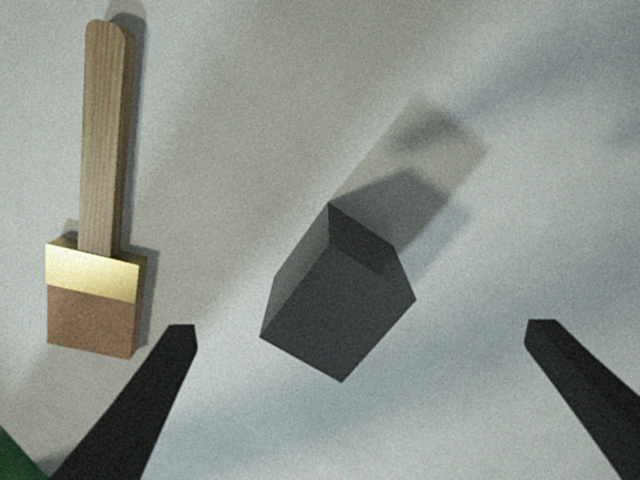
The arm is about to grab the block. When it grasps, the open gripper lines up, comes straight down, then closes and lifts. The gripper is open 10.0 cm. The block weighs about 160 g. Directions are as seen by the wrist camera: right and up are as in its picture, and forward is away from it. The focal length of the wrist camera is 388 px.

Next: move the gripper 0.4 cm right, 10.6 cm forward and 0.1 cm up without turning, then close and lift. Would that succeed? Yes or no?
Yes

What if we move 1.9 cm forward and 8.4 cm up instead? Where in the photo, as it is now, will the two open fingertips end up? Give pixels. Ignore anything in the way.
(213, 86) and (497, 79)

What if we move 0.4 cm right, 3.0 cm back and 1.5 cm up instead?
(172, 303) and (615, 296)

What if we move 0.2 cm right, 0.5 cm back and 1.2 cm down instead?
(198, 380) and (543, 376)

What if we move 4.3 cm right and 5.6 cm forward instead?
(330, 304) and (555, 301)

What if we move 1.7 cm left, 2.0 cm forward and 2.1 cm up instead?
(166, 262) and (447, 258)

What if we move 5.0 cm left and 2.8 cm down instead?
(31, 427) and (358, 424)

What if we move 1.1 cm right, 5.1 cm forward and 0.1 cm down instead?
(259, 308) and (489, 304)

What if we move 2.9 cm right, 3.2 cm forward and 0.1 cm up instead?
(297, 312) and (557, 309)
